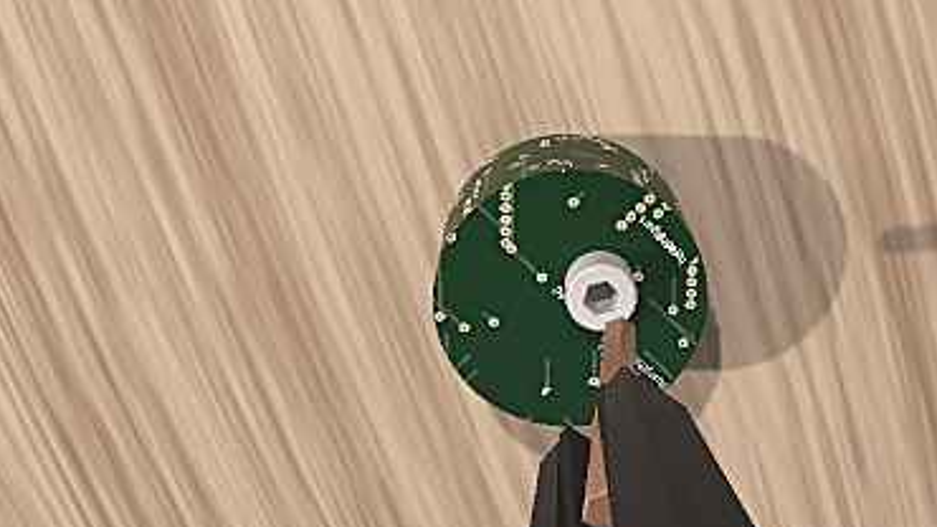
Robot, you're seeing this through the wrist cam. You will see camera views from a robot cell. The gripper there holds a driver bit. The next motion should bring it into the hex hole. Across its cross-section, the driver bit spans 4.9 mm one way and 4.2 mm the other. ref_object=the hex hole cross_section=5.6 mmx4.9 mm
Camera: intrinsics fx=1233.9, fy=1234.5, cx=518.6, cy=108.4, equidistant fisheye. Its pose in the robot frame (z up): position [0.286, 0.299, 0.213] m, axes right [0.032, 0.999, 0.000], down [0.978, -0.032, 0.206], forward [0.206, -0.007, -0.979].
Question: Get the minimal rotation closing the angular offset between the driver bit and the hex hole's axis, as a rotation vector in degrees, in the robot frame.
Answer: [-5, 6, 0]
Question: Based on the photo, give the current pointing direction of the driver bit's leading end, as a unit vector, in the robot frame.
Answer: [0.11, 0.10, -0.99]
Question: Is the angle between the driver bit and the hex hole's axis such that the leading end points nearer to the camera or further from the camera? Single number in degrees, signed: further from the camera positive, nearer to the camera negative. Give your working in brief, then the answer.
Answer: If it were straight, the driver bit would be seen about 23° from end-on
It's seen about 16° from end-on
Its rear end leans 23 - 16 = 7° nearer to the camera, so its leading end points further from the camera
=> 7
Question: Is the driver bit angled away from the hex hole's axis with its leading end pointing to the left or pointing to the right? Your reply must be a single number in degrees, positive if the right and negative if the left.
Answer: 4
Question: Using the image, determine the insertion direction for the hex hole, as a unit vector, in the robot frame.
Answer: [0.00, 0.00, -1.00]
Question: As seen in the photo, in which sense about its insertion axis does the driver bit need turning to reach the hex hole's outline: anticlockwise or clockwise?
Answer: clockwise
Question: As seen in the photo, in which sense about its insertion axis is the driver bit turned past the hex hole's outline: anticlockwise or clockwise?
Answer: anticlockwise
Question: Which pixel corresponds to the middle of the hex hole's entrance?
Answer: [602, 299]
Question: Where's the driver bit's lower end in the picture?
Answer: [619, 332]
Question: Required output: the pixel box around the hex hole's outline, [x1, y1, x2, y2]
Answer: [584, 282, 619, 315]
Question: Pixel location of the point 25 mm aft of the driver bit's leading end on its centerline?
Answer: [615, 390]
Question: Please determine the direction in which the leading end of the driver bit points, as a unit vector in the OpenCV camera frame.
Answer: [0.10, -0.10, 0.99]
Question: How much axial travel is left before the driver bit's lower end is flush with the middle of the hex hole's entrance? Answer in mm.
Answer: 11.9 mm
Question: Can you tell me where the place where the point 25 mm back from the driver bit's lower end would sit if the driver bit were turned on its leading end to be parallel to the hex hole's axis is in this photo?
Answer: [635, 410]
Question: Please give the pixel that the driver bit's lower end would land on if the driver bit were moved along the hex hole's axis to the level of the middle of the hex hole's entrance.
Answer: [613, 302]
